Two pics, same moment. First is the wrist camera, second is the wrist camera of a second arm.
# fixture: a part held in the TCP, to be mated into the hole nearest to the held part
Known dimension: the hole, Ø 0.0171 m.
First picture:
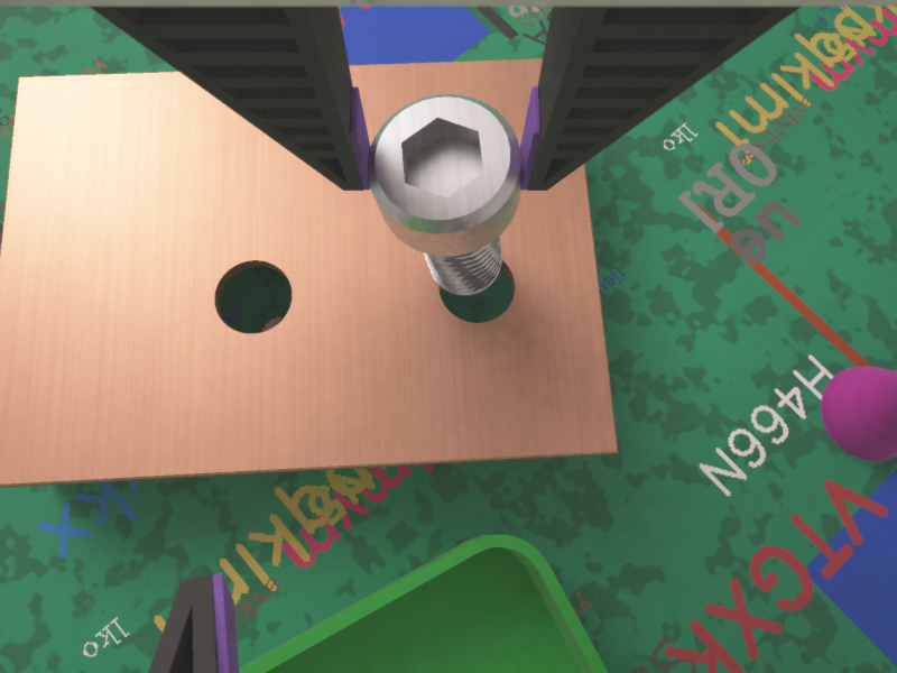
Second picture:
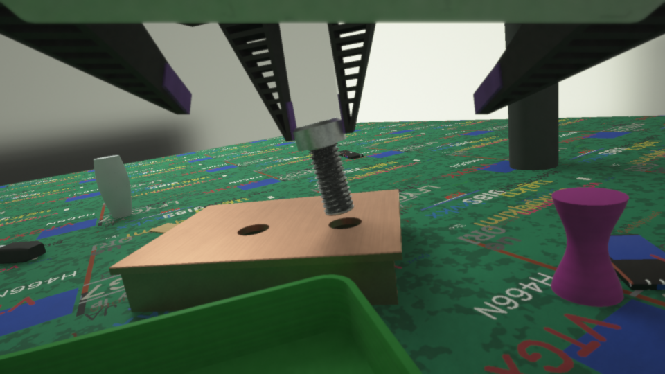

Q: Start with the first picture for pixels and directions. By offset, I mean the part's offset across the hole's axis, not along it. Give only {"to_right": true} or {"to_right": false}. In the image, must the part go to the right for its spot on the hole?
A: {"to_right": true}
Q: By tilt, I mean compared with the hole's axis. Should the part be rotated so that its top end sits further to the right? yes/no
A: yes
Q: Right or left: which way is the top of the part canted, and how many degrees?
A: Left, 7 degrees
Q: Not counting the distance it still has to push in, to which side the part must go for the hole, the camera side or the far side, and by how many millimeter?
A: To the camera side, 3 mm.
